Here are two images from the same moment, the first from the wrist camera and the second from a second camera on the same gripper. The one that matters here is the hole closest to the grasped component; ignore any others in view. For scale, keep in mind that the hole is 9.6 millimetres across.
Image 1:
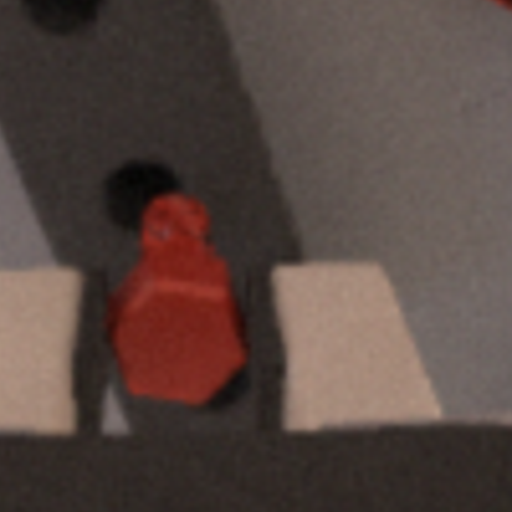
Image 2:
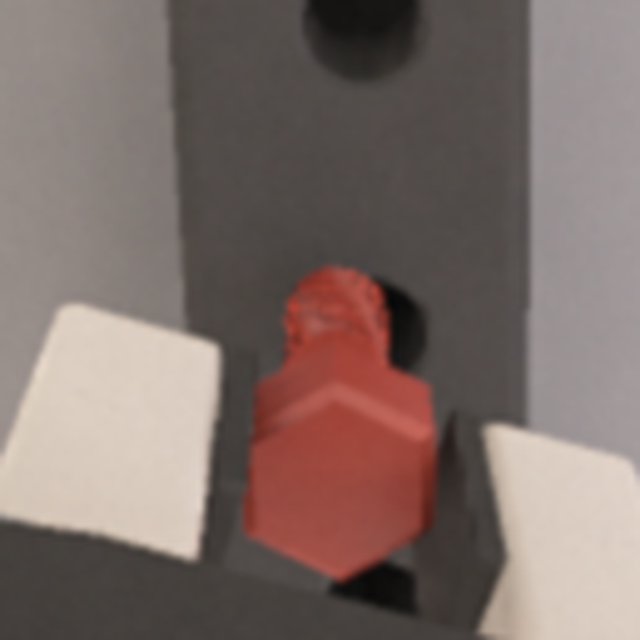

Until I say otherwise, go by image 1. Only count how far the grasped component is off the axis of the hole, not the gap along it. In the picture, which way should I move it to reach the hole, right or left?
left
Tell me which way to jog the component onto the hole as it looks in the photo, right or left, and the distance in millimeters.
Left, 3.9 millimeters
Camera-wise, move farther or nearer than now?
Nearer
